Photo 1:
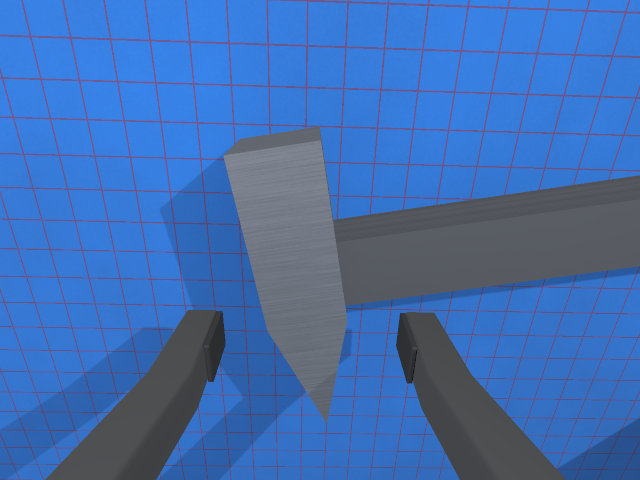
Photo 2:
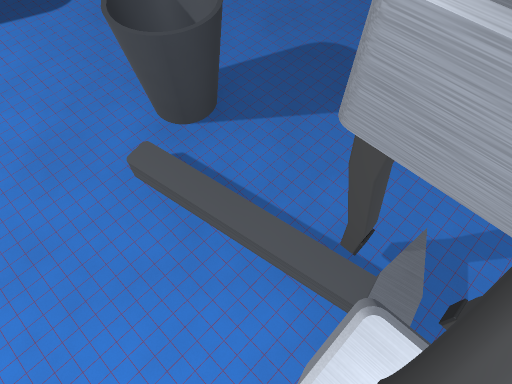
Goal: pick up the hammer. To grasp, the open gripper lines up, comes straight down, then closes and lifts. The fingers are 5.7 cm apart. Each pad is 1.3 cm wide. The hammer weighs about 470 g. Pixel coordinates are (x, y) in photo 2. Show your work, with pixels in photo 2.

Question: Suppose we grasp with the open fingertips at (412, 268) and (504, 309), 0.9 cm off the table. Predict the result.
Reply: Way in: a finger hits the hammer at (418, 267).
Answer: A finger hits the hammer on the way in.
